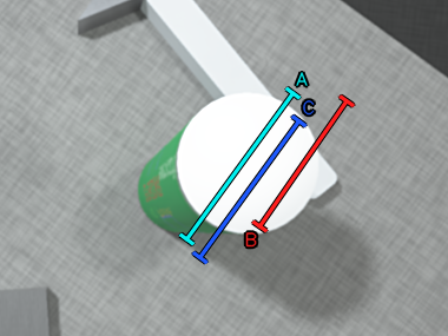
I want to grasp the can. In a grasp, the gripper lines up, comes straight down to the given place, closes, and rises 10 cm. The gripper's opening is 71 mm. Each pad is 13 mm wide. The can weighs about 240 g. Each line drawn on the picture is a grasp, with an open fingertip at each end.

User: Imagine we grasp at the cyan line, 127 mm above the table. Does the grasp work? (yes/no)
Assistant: yes
